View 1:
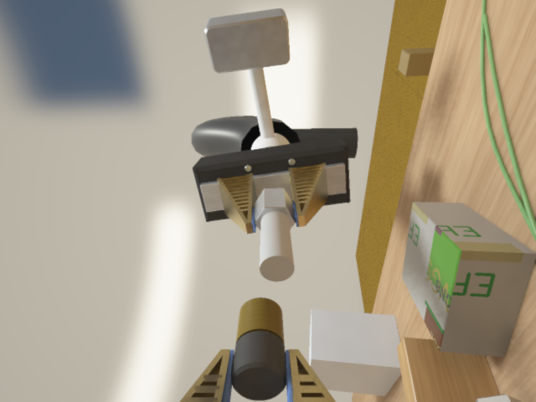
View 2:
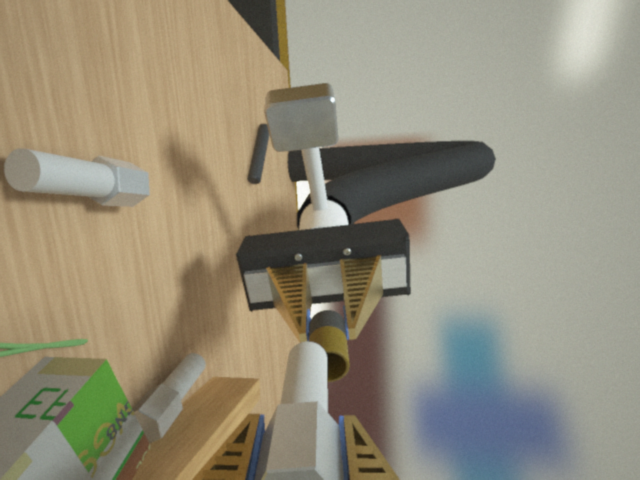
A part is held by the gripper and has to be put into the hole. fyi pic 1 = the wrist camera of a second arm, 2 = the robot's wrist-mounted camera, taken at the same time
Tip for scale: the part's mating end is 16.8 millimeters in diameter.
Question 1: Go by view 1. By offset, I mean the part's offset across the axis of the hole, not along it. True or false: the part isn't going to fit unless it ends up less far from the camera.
False
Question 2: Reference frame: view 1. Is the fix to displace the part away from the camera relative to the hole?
Yes
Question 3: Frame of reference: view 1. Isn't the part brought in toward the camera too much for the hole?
Yes
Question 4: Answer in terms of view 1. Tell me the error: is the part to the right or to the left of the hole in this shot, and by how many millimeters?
To the right, 7.8 millimeters
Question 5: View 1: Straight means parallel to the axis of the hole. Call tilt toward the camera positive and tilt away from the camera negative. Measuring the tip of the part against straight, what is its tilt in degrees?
-8°
